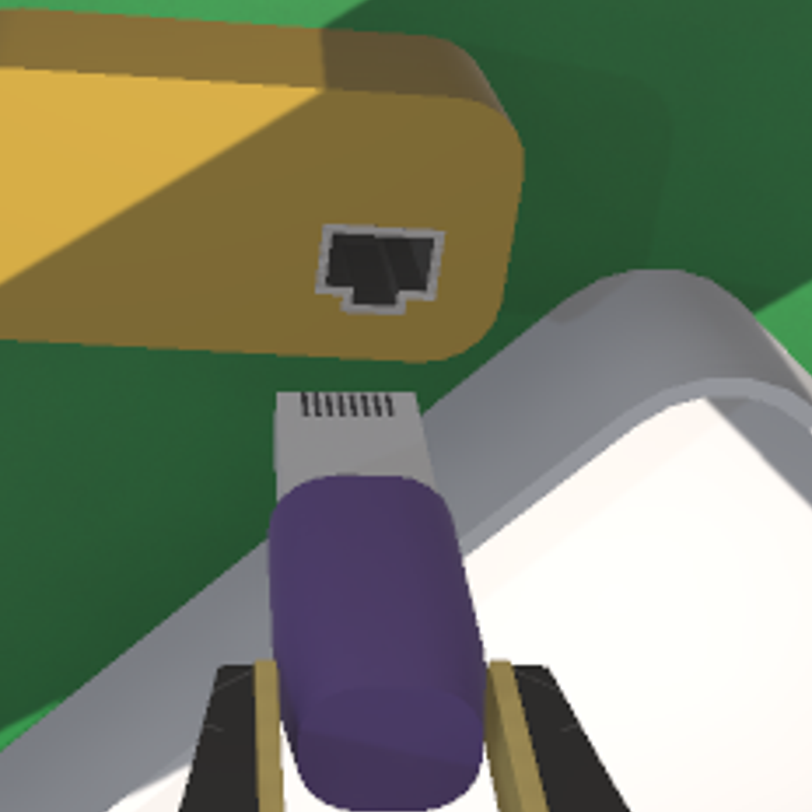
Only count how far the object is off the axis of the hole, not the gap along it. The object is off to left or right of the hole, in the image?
Left

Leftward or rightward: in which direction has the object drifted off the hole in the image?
Leftward

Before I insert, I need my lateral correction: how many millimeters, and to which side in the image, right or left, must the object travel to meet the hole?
7 mm, right

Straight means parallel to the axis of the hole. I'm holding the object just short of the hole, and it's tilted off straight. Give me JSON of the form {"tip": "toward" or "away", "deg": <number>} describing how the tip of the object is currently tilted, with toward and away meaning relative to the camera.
{"tip": "away", "deg": 2}

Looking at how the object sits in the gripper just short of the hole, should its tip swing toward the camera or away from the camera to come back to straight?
Its tip should swing 2° toward the camera.

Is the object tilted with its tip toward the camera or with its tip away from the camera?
It's tilted 2° with its tip away from the camera.

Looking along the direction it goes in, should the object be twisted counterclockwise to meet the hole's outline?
No.

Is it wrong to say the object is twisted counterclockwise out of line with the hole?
No

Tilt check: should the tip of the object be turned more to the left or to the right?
left

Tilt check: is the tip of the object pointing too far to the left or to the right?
right

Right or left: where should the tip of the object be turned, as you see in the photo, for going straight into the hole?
left

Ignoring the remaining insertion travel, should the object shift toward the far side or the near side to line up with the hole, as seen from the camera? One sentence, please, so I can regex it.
It should shift toward the far side.
